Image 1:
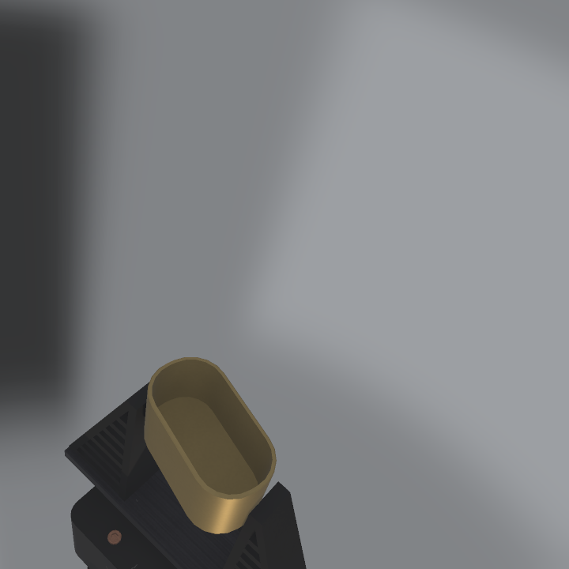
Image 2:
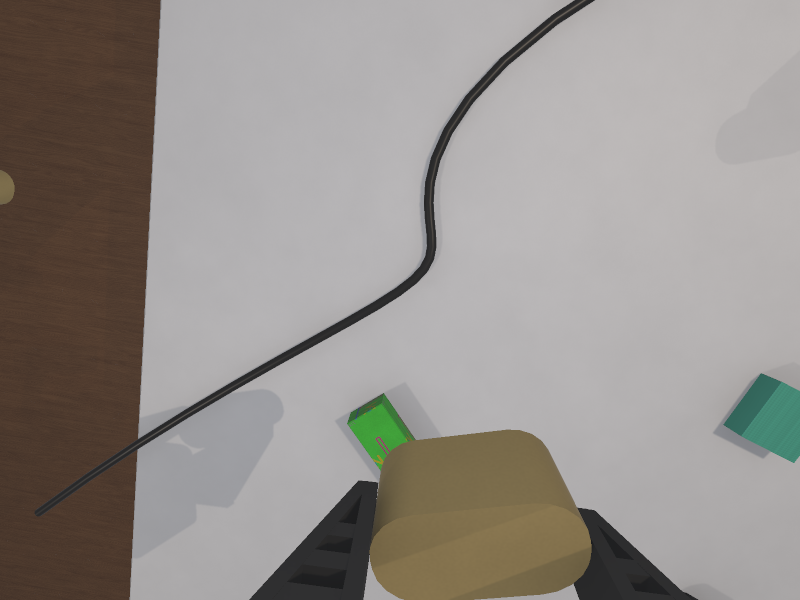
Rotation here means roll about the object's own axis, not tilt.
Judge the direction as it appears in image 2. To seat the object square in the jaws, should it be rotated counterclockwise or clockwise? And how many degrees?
clockwise, 16°
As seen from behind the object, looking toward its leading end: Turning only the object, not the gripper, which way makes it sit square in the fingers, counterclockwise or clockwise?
clockwise
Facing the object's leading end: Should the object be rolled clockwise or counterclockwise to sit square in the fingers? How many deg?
counterclockwise, 16°
